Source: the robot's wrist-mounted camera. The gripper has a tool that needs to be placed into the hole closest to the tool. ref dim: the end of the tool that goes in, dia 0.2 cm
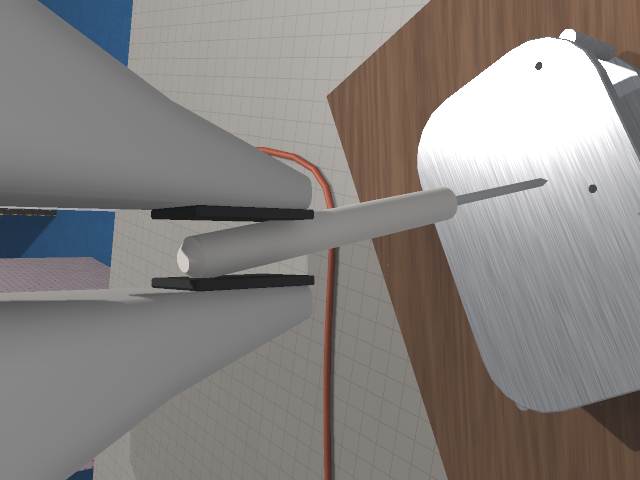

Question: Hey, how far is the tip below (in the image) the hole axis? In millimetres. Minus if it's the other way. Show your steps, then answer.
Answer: Tip at (547, 180), hole at (592, 188)
Gap along the axis ≈ 18.2 mm
Pushed straight in, it lands at (584, 184)
Its miss has a component of 3.2 px toward the top of the picture
Scale that way ≈ 3.86 px/mm
Offset = 3.2 / 3.86 = 0.8 mm
Final answer: -0.8

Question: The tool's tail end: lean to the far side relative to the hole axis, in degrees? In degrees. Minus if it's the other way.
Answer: -2

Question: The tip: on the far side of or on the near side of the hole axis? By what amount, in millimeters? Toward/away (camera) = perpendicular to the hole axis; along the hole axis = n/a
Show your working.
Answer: Tip at (547, 180), hole at (592, 188)
Gap along the axis ≈ 18.2 mm
Pushed straight in, it lands at (584, 184)
Its miss has a component of 8.2 px to the far side
Scale that way ≈ 3.62 px/mm
Offset = 8.2 / 3.62 = 2.3 mm
Final answer: 2.3 mm to the far side

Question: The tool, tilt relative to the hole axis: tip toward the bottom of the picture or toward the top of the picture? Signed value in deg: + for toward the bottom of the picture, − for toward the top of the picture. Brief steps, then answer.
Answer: Tip at (547, 180)
50 mm back along its center line: (412, 210)
If it were straight, that would be at (409, 166)
The difference has a component of 43.7 px toward the bottom of the picture
At about 5.09 px/mm, that's 43.7 / 5.09 = 8.6 mm
Its tail end leans asin(8.6 / 50) = 10° that way, so its tip points toward the top of the picture
Final answer: -10

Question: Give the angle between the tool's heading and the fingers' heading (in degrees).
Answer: 10

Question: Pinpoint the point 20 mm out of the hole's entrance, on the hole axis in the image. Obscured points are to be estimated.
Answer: (551, 184)

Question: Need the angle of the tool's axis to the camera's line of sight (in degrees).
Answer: 31

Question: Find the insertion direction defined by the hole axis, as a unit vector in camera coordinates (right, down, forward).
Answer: [0.76, 0.00, 0.65]

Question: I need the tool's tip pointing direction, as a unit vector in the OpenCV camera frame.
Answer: [0.74, -0.17, 0.64]
